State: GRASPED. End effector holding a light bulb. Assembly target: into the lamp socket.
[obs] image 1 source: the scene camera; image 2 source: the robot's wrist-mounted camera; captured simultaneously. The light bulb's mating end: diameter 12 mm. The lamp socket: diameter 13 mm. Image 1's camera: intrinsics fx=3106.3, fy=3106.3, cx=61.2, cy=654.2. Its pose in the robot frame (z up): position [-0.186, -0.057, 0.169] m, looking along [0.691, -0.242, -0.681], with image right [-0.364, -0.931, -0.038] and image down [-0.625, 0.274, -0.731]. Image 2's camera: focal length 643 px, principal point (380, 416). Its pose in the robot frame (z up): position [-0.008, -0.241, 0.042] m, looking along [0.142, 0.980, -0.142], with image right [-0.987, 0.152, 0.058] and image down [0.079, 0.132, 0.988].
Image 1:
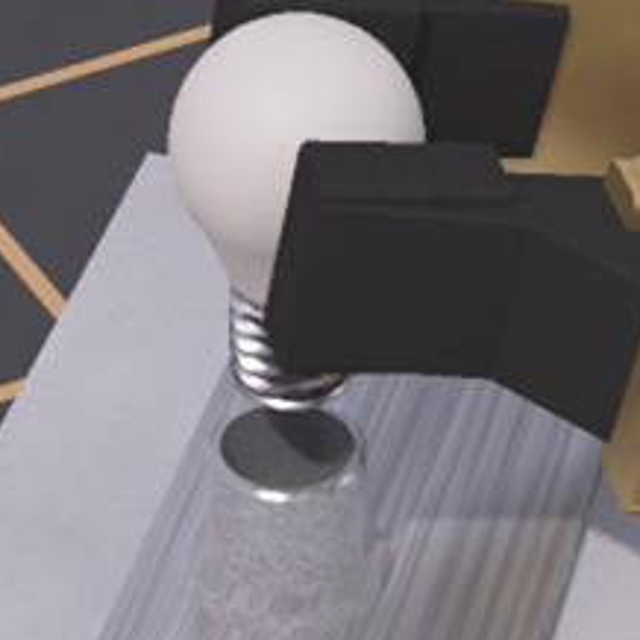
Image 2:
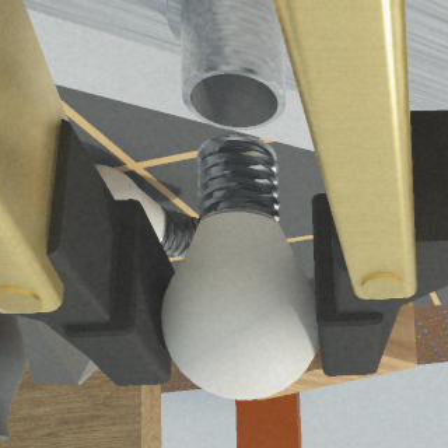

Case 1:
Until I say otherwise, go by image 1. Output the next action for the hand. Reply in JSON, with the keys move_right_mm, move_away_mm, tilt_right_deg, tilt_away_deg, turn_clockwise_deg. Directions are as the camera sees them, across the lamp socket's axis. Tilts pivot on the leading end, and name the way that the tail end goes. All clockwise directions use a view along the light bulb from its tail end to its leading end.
{"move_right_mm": -0.4, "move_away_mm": 0.2, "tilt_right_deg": 0, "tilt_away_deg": 0, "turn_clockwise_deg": 0}
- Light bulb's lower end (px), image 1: (292, 374)
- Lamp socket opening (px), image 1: (287, 445)
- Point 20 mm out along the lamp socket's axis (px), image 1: (289, 275)
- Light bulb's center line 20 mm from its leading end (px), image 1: (295, 197)
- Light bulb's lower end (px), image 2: (237, 154)
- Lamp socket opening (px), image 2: (234, 102)
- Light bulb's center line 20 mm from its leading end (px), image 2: (242, 282)
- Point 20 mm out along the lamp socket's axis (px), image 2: (238, 227)
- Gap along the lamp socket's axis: 8.7 mm
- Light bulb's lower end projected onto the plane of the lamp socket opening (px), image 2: (236, 101)
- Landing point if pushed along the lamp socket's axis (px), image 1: (290, 446)
